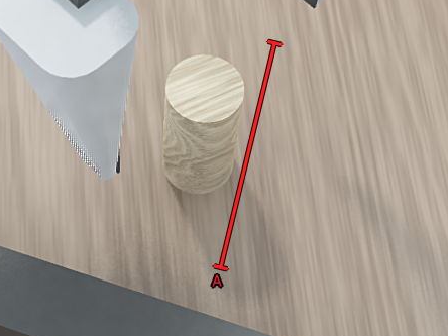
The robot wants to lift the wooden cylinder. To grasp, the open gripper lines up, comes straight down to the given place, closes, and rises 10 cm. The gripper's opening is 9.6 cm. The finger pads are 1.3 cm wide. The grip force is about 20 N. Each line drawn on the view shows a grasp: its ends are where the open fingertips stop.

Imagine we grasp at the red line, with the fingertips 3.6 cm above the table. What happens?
A finger catches its edge, and pushes it aside.
